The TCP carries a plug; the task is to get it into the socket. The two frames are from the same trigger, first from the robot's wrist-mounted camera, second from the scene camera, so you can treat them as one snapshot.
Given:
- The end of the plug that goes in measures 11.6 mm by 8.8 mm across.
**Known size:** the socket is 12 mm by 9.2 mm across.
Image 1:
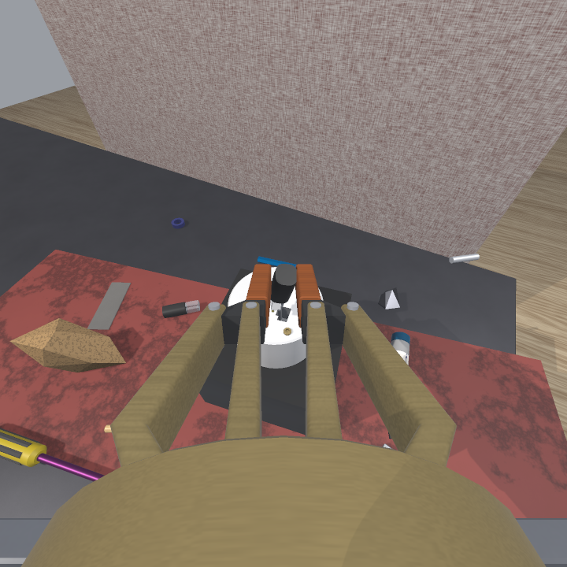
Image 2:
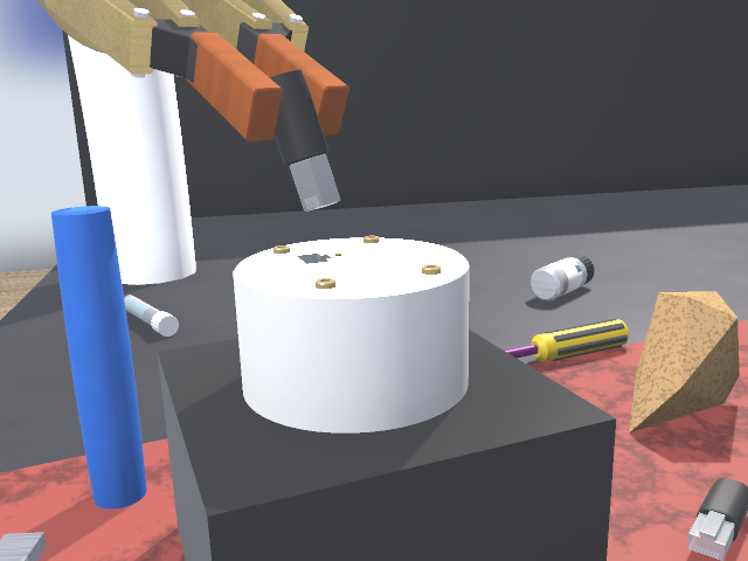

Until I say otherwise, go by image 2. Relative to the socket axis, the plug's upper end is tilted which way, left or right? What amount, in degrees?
15° left

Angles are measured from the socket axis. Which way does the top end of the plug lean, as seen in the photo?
Left

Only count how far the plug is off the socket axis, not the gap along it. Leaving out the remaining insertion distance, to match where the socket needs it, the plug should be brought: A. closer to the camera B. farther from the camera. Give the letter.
A

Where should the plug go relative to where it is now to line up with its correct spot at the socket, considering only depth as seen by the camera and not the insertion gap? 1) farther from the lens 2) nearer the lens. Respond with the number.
2

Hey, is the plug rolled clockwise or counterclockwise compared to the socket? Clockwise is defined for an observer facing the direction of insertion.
Counterclockwise

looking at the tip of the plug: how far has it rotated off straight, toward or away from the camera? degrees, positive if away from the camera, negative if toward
-6°

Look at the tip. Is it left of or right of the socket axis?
Right

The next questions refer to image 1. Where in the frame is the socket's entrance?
[284, 314]

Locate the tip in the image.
[276, 302]

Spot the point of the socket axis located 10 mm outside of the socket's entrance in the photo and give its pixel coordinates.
[284, 305]

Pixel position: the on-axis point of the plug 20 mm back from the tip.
[280, 290]

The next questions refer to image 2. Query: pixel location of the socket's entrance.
[312, 258]

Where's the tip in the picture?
[322, 206]

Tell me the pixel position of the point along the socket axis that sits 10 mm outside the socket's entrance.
[310, 226]

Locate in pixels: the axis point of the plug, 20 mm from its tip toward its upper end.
[301, 143]

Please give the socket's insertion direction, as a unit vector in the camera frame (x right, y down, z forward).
[0.03, 0.96, 0.27]

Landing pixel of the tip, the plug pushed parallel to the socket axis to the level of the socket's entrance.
[324, 254]

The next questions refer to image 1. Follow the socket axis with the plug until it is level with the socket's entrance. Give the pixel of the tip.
[276, 315]
